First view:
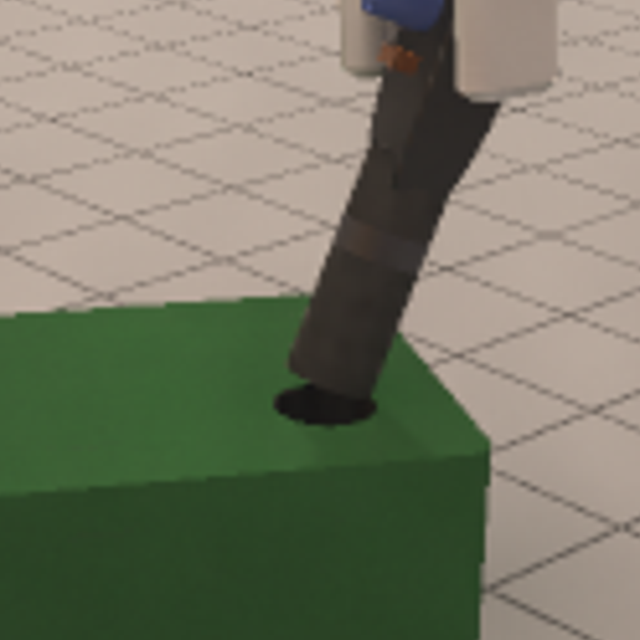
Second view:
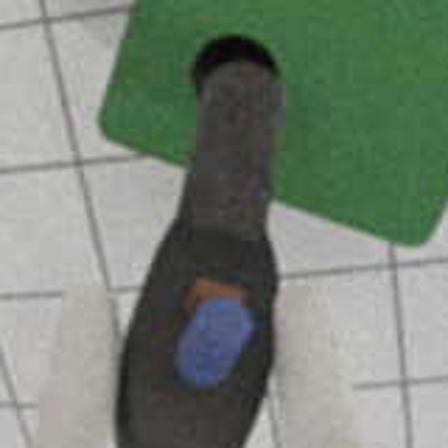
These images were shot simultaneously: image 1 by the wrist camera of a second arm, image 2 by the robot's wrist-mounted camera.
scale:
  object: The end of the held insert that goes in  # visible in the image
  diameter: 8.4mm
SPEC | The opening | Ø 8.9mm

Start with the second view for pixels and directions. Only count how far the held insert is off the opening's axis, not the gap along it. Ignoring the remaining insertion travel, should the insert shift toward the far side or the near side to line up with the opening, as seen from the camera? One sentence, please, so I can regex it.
It should shift toward the near side.

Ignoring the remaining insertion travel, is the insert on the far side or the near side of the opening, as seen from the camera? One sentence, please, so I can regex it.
It is on the far side.

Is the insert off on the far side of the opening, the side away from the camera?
Yes

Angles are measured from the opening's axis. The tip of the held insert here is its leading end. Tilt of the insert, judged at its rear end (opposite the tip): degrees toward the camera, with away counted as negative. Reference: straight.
-21°

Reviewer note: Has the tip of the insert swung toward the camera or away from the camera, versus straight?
The tip has swung 21° toward the camera.

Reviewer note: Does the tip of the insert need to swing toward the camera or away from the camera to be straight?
The tip needs to swing 21° away from the camera.

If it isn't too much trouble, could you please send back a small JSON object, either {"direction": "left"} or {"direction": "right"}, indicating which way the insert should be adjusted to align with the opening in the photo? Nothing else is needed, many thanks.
{"direction": "left"}
